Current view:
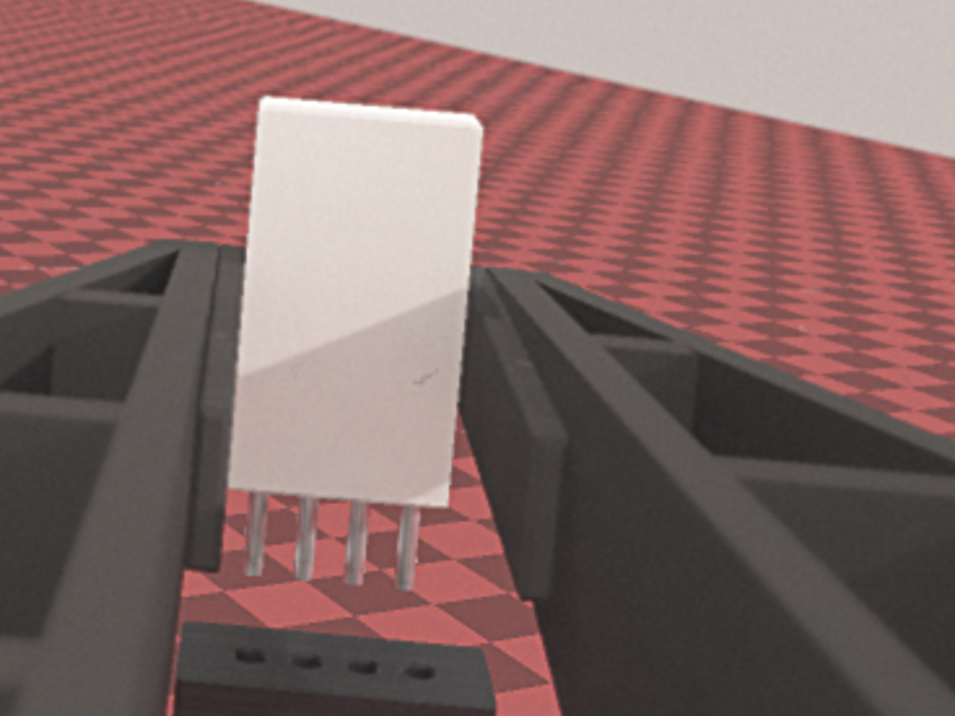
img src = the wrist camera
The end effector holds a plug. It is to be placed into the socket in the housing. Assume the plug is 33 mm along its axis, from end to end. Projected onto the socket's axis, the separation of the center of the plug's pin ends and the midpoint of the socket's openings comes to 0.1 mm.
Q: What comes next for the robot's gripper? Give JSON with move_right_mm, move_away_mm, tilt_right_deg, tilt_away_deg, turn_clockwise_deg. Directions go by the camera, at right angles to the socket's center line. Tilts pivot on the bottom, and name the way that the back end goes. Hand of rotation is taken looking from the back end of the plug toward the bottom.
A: {"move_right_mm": 0.9, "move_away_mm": -13.3, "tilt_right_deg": 0, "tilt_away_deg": 0, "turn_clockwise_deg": 0}
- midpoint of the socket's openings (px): (334, 663)
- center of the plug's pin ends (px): (327, 579)
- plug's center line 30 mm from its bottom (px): (365, 151)
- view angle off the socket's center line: 67 degrees
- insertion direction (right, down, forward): [-0.08, 0.99, 0.07]
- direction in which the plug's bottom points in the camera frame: [-0.08, 0.99, 0.07]
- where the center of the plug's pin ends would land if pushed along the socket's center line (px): (327, 581)
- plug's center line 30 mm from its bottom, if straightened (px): (365, 151)
